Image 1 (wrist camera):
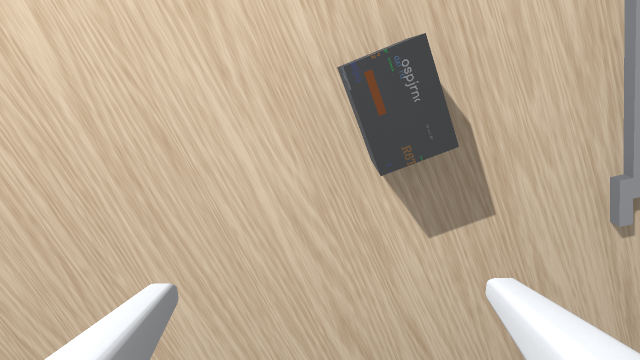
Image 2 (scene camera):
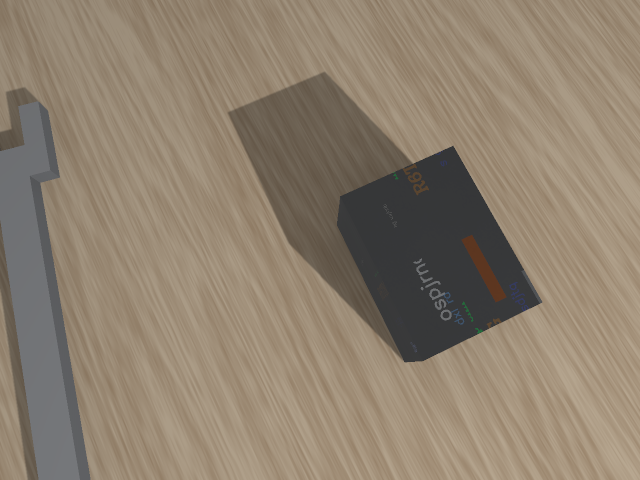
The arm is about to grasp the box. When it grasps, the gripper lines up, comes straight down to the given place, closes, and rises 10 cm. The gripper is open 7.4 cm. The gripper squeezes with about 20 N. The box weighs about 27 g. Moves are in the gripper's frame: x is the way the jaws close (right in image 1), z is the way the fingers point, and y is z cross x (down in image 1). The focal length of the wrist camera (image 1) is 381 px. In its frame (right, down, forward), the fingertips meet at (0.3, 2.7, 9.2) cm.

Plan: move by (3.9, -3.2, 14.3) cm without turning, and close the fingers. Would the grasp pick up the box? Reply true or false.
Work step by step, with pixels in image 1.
Open fingertips: (325, 101) and (453, 100)
Their height above the table: 1.9 cm
Way in: clear.
The fingers overlap it by 1.9 cm from their tips.
Width at the pads: 5.0 cm
Once gripped, the pads press on it about 20° from head-on.
Weight: about 27 g
Center of mass: (394, 104), 0.2 cm horizontally from the middle of where it's gripped
The pads can hold that.
Answer: true
